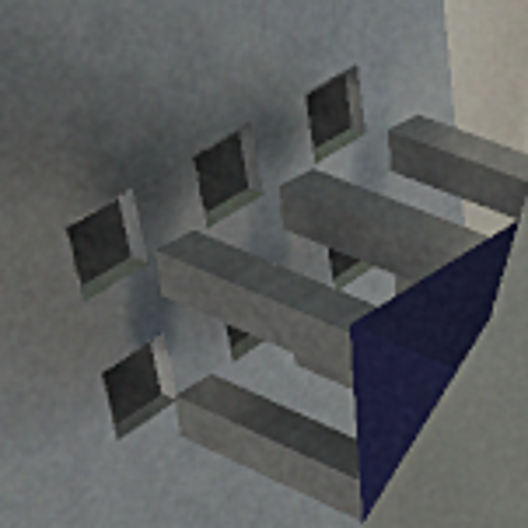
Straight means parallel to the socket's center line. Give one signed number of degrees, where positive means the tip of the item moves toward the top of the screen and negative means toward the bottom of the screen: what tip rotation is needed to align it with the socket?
-3
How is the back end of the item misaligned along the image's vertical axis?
Tilted down
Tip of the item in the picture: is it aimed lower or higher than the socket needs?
higher
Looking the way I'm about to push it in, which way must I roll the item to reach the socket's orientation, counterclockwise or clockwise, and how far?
Counterclockwise, 3°.
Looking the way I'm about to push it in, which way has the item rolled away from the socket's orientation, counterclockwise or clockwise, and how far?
Clockwise, 3°.
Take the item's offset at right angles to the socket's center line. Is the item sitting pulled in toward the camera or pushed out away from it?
Pushed out away from the camera, 1.7 mm.
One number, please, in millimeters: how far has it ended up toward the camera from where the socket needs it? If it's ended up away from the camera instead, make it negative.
-1.7 mm
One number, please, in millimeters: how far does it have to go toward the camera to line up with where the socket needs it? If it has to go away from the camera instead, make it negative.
+1.7 mm
